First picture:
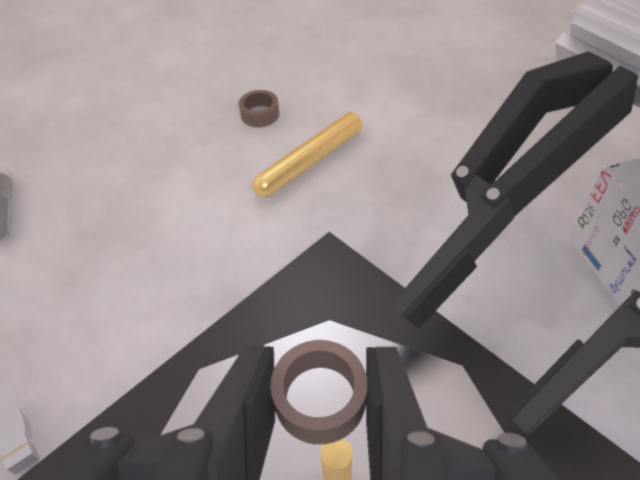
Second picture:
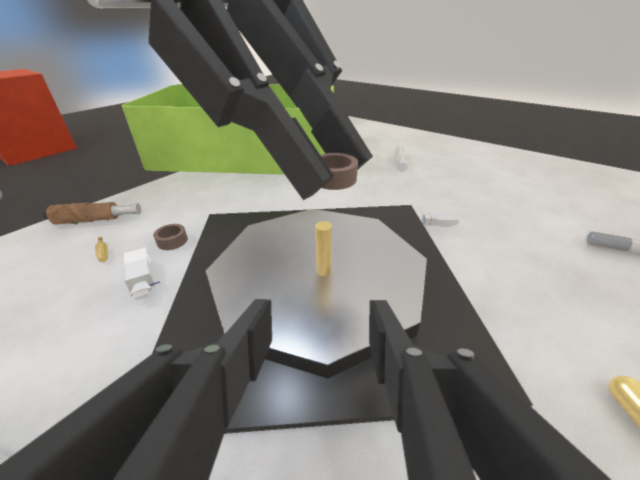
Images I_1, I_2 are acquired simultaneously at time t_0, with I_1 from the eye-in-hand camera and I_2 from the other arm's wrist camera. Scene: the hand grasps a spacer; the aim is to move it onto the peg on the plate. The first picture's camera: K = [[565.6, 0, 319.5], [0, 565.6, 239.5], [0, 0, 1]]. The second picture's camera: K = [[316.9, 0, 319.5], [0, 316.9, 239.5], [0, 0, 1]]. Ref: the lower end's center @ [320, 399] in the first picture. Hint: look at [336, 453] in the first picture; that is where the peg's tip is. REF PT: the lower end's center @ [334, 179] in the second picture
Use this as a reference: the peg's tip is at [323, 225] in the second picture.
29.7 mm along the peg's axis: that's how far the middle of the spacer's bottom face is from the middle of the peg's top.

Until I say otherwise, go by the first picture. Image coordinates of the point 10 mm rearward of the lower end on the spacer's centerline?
[318, 383]
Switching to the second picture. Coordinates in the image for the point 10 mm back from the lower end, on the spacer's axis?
[334, 162]
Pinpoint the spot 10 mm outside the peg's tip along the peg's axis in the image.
[323, 211]
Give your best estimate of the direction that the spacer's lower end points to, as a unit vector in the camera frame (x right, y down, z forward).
[0.01, 0.81, 0.59]
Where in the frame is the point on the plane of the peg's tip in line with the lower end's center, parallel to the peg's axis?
[333, 225]
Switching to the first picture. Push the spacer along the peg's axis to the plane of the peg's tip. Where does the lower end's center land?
[323, 438]
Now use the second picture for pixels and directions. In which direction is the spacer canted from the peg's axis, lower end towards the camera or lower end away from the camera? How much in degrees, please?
0°
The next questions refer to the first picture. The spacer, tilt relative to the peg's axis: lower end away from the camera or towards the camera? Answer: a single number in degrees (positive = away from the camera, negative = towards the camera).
0
